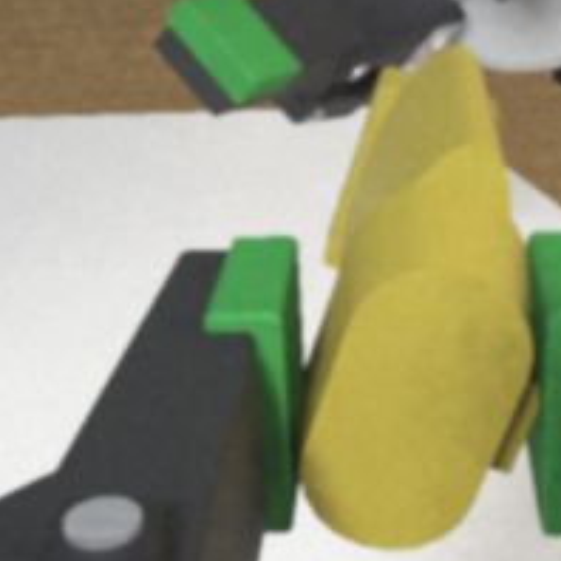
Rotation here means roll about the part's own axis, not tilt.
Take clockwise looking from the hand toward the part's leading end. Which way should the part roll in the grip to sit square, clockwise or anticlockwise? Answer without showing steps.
Anticlockwise
